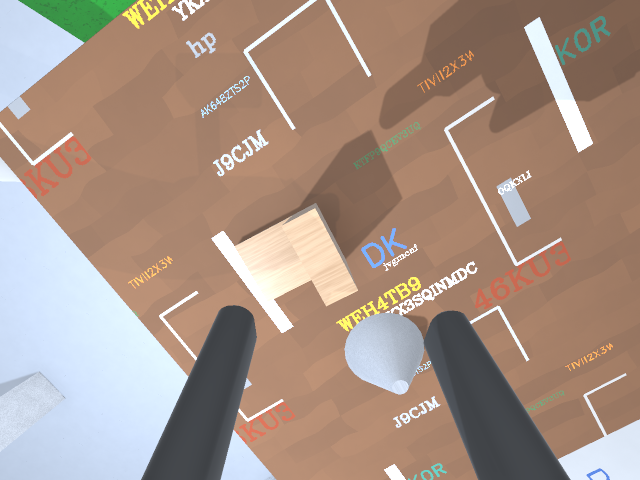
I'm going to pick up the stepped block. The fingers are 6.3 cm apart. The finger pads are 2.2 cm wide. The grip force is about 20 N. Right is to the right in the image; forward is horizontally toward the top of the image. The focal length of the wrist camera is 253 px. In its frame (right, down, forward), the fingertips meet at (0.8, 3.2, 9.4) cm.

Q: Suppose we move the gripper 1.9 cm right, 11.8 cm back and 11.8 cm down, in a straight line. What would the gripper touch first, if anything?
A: The solid steel cone
